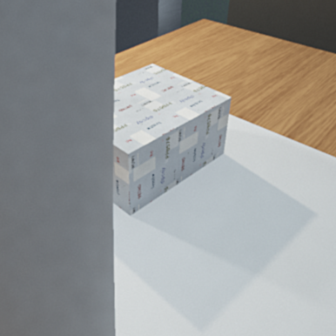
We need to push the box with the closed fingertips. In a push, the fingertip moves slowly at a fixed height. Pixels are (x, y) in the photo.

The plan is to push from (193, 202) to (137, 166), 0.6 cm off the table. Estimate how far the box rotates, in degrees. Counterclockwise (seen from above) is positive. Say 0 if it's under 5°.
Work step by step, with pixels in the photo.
In the photo, it goes mostly left.
The center of mass is at (142, 130). Projected to the push's height, it's at (142, 152).
The push's line passes below the center of mass.
Pushing left, below the center of mass, turns it clockwise.
Answer: -19
